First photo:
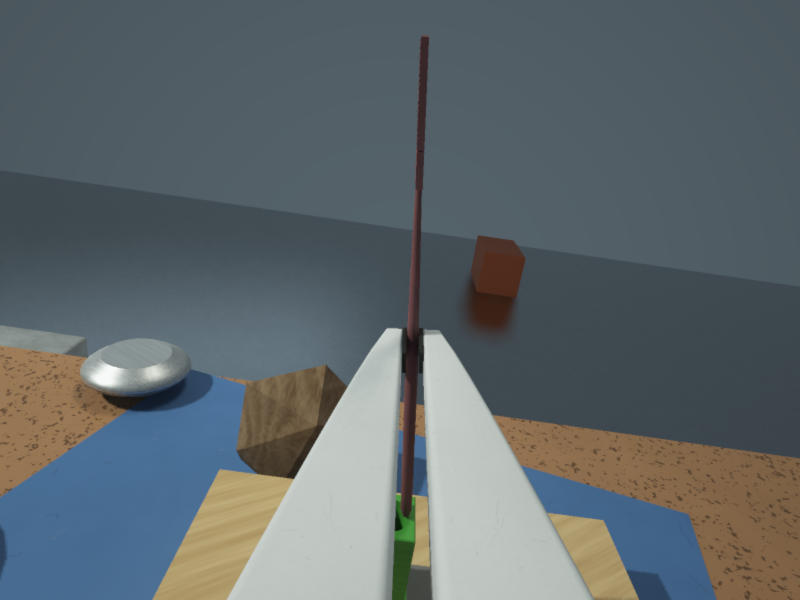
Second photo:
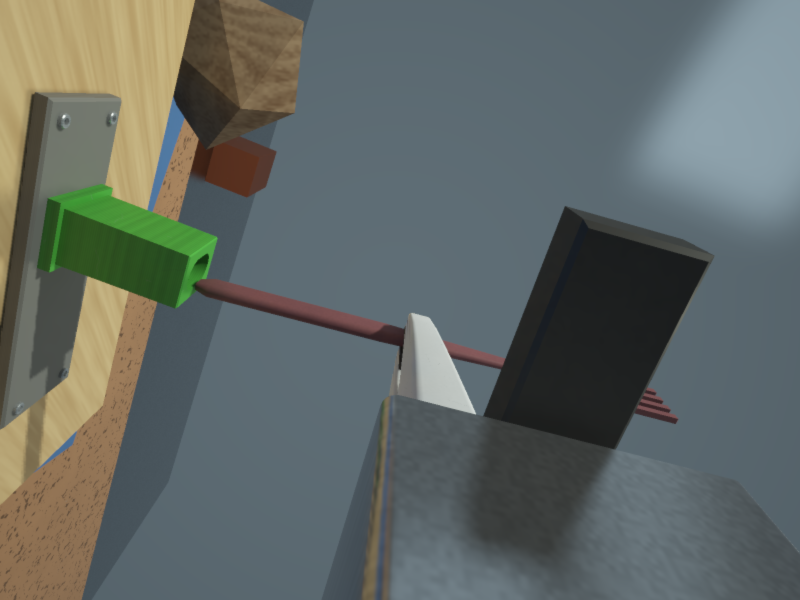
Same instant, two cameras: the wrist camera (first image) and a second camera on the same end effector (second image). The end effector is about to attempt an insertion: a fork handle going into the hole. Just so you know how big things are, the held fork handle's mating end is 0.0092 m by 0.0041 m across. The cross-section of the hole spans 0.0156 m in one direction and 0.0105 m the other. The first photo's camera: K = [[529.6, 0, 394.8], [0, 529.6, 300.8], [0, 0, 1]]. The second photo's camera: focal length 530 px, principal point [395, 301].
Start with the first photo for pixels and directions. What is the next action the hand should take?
Swing the fork handle's tail end 7 degrees to the right, pivoting on its leading end. Move the fork handle 4.8 mm to the left and 2.4 mm nearer to the camera. Then push it straight in.

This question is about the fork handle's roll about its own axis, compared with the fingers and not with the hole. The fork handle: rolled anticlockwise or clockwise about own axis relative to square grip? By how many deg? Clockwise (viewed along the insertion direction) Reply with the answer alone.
0 degrees

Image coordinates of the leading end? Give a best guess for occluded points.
[405, 511]

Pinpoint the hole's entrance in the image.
[392, 514]

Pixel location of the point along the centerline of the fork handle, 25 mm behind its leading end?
[408, 455]

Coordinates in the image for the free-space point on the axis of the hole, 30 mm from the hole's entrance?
[403, 447]

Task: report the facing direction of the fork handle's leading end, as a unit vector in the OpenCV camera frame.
[-0.02, 0.93, 0.36]

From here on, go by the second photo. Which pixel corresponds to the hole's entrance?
[198, 271]

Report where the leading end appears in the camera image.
[198, 284]

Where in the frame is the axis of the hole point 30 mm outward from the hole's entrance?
[290, 306]

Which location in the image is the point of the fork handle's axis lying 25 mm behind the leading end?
[276, 304]

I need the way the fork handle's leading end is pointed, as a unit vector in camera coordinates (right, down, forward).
[-0.96, -0.26, -0.07]

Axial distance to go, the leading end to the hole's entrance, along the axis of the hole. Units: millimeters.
0.5 mm

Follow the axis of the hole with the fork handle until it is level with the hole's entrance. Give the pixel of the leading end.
[196, 283]

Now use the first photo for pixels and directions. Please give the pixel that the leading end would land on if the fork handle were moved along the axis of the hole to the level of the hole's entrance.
[405, 512]

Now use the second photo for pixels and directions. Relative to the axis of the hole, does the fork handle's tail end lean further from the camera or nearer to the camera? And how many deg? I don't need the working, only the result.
2 degrees nearer

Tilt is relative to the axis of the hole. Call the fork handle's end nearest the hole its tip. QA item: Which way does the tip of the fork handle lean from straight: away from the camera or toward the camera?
The tip leans 2° away from the camera.

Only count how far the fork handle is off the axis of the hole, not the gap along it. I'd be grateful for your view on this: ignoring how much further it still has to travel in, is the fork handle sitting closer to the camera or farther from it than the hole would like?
farther

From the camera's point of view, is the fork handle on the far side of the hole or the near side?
The far side

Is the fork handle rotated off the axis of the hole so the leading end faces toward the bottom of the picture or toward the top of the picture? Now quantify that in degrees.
6 degrees down

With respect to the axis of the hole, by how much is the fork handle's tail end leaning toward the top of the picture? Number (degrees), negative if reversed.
+6
